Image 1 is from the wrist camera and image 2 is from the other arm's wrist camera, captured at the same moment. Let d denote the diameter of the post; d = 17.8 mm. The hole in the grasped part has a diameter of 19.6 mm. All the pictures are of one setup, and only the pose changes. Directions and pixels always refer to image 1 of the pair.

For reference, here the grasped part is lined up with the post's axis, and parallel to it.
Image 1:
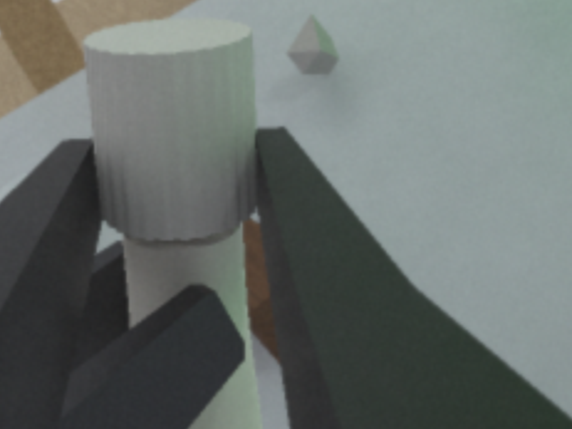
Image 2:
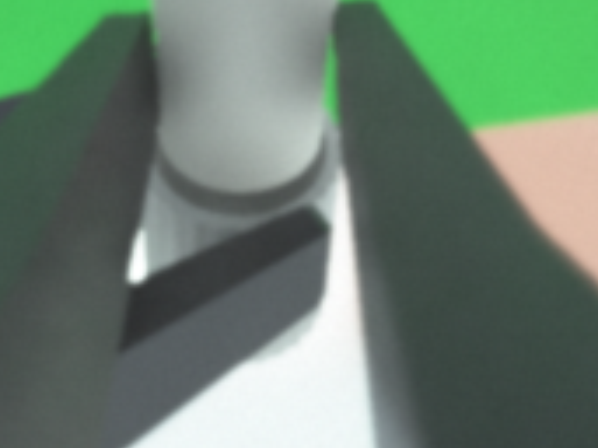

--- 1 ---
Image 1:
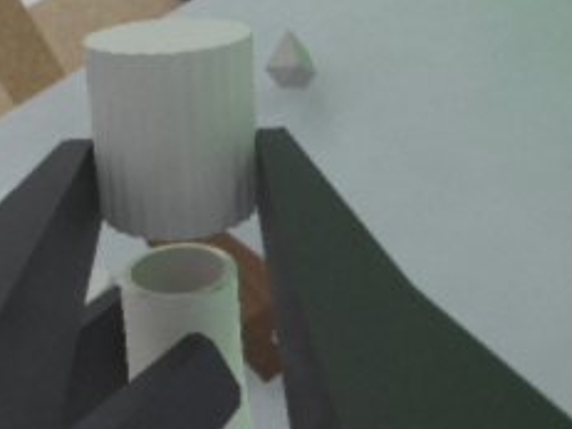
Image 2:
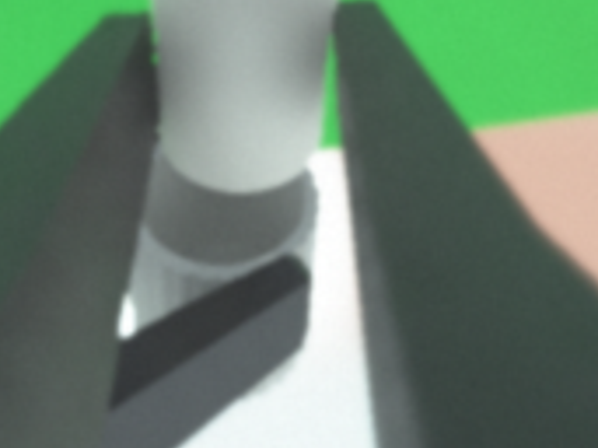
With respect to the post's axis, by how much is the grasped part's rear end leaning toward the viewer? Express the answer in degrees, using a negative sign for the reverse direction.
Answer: 0
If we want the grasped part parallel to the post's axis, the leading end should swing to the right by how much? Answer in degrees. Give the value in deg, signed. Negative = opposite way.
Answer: 0
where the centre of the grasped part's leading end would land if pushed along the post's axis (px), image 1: (185, 273)
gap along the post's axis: 11.2 mm

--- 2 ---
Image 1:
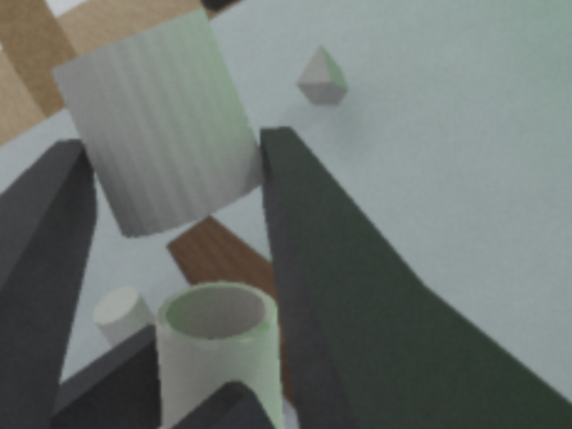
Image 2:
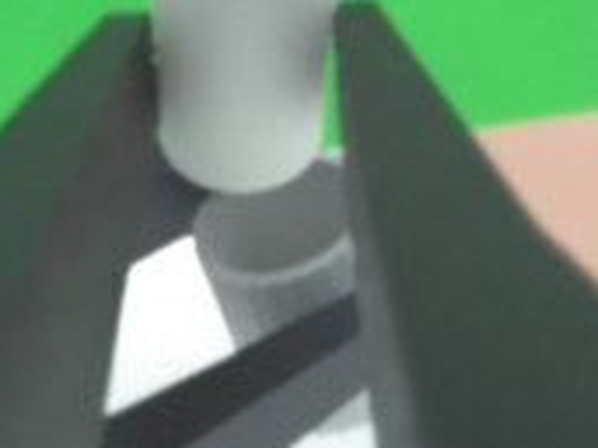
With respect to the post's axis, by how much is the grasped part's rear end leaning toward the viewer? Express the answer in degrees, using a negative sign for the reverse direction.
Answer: -10
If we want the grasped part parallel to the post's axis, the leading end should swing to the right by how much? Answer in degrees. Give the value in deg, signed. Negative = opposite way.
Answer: -19
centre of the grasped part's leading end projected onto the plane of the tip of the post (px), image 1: (201, 295)
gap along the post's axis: 15.2 mm

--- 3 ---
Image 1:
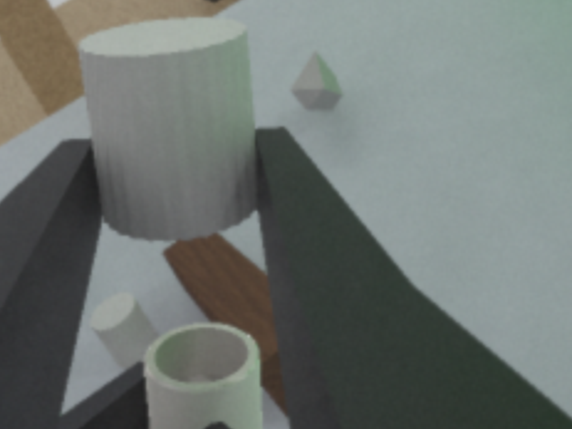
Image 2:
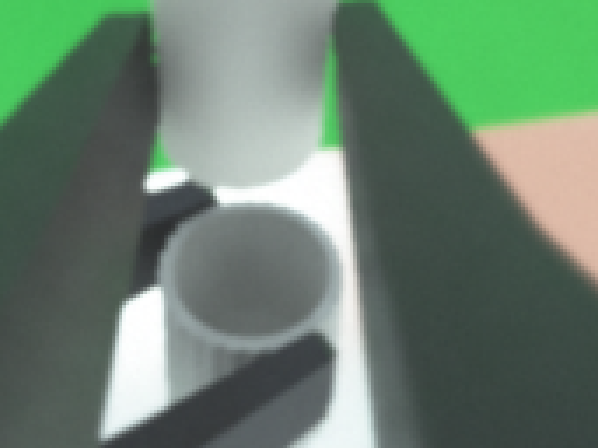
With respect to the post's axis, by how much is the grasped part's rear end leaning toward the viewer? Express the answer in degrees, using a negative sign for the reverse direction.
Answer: 0
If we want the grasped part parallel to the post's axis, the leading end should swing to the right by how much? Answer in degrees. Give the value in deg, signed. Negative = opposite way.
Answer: -2
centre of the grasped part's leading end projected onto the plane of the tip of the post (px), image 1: (192, 349)
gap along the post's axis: 24.6 mm

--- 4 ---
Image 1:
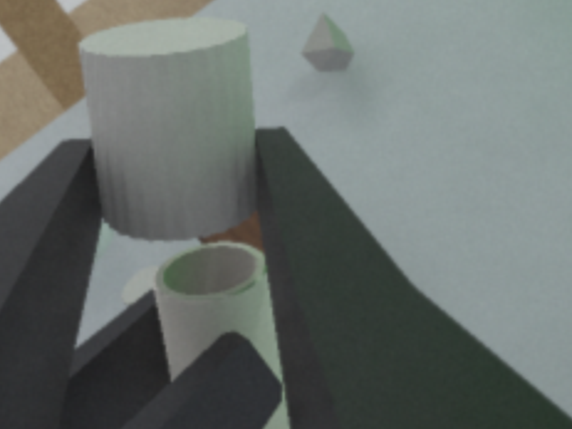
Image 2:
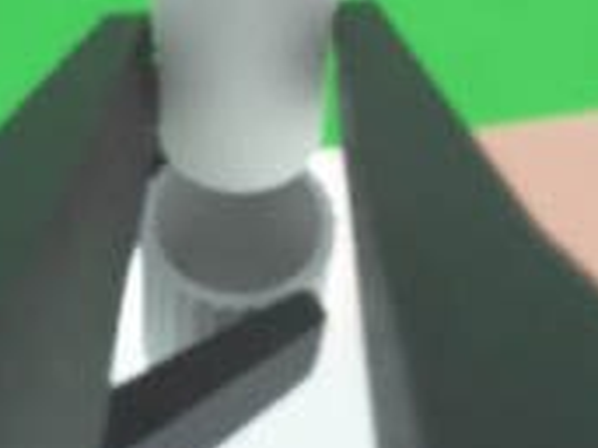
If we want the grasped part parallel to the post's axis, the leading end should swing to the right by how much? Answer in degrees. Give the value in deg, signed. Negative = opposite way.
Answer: 4
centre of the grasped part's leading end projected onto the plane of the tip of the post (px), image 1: (195, 275)
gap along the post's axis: 11.9 mm
